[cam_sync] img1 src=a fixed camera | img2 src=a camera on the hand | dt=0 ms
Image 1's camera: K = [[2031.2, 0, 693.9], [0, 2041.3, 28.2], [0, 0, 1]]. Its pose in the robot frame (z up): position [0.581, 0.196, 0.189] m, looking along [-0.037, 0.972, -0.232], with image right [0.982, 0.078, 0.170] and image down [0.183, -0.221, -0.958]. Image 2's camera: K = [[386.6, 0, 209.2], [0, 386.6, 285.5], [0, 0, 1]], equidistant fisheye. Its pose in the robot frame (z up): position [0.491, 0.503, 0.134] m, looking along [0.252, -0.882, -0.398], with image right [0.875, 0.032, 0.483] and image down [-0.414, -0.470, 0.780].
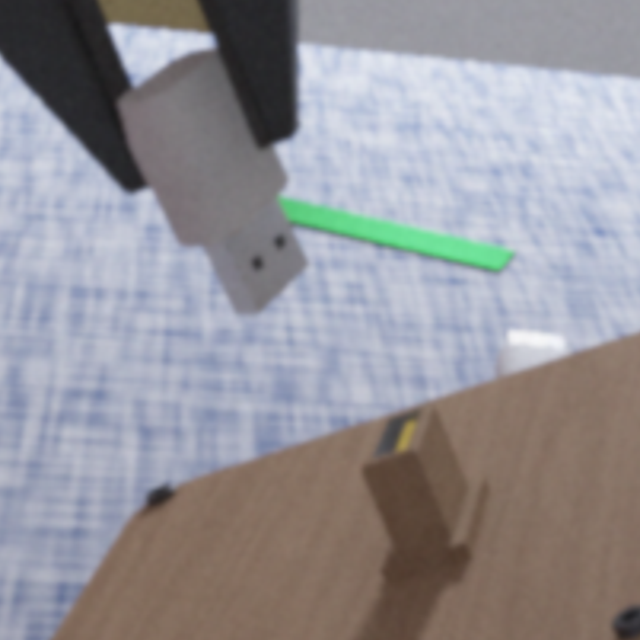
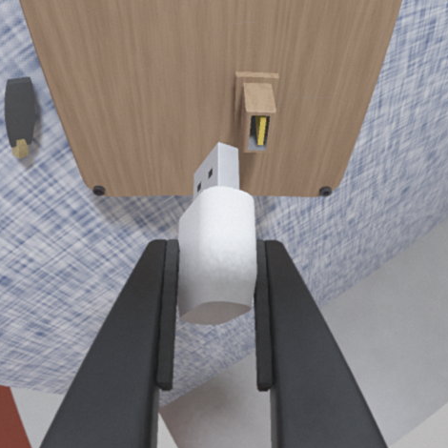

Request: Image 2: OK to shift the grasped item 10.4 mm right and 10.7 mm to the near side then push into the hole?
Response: Not yet. That move goes the wrong way. Tilt the grasped item's back end 6.7 degrees to the near side, pivoting on its leading end. Roll it 26.1 degrees counterclockwise, as seen from its back end. Shift the grasped item 10.4 mm right and 10.7 mm to the far side. Then slide it straight in.

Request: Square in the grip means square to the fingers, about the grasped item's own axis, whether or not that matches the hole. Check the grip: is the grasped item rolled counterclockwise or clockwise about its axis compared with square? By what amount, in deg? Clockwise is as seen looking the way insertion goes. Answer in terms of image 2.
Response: Clockwise, 26.1 degrees
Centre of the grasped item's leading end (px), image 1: (273, 290)
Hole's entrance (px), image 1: (397, 433)
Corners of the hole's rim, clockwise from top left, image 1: (388, 418), (422, 407), (406, 447), (371, 459)
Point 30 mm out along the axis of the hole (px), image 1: (309, 224)
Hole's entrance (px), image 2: (258, 133)
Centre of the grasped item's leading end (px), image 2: (215, 161)
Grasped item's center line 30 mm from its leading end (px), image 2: (213, 299)
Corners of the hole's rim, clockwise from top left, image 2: (251, 115), (270, 115), (265, 150), (248, 149)
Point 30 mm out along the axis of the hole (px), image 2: (267, 225)
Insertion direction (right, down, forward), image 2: [0.01, -0.89, 0.45]
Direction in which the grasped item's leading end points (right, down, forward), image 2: [0.01, -0.94, 0.34]
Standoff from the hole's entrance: 20.6 mm
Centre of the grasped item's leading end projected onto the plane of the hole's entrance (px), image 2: (215, 103)
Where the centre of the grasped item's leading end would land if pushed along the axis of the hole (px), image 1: (332, 427)
